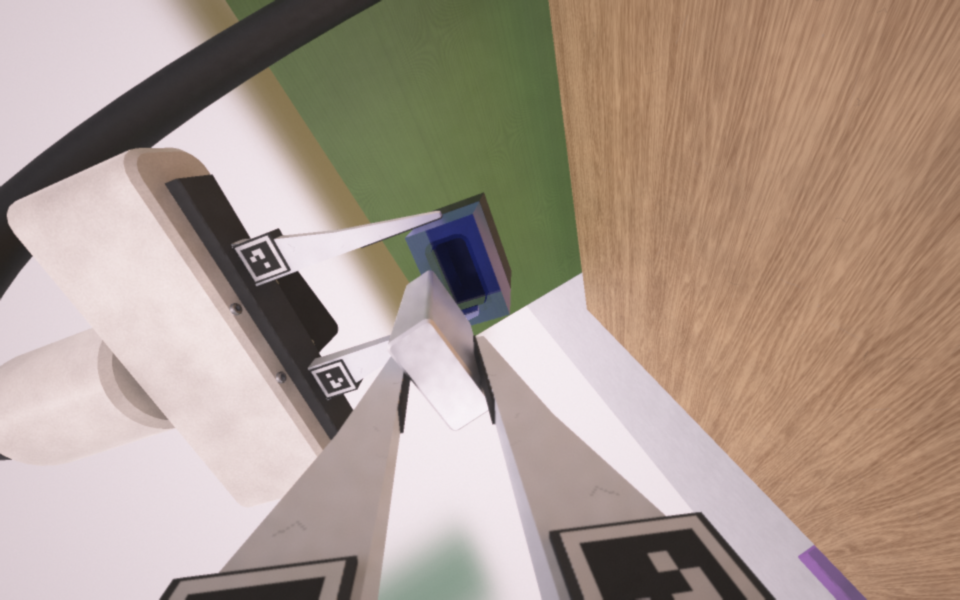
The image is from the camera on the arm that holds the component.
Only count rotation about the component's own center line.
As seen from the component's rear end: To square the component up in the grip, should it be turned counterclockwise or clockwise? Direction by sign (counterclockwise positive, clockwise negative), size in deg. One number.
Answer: -31
